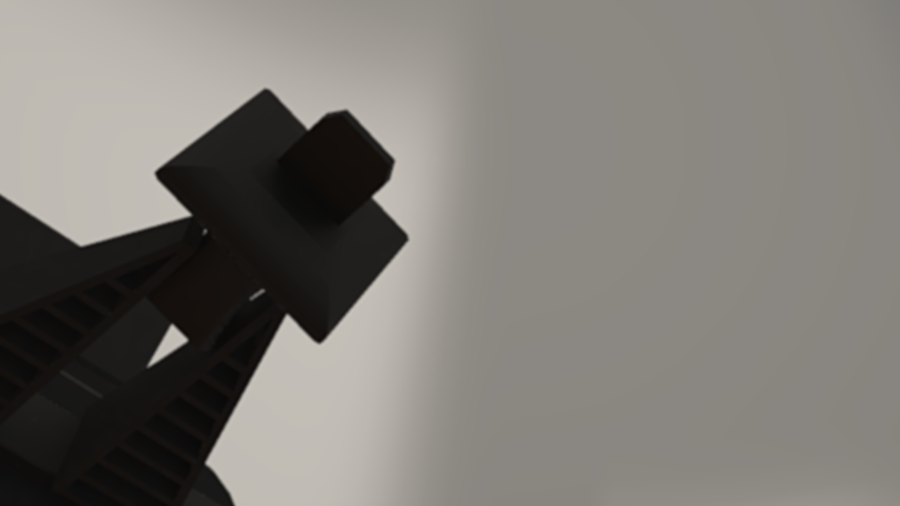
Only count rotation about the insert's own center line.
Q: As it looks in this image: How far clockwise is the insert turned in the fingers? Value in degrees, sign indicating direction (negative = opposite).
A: 19
